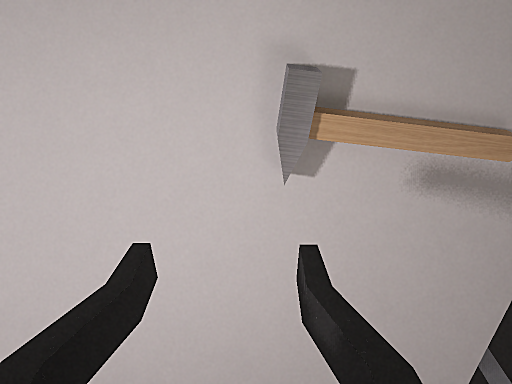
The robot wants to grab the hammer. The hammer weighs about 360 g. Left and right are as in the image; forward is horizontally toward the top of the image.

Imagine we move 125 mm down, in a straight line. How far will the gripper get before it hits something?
About 121 mm

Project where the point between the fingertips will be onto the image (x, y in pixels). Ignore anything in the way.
[240, 155]

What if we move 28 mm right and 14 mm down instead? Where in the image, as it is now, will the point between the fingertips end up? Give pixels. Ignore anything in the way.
[283, 243]

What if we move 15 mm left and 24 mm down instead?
[203, 231]

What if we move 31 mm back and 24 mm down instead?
[232, 272]

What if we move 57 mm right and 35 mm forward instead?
[357, 201]
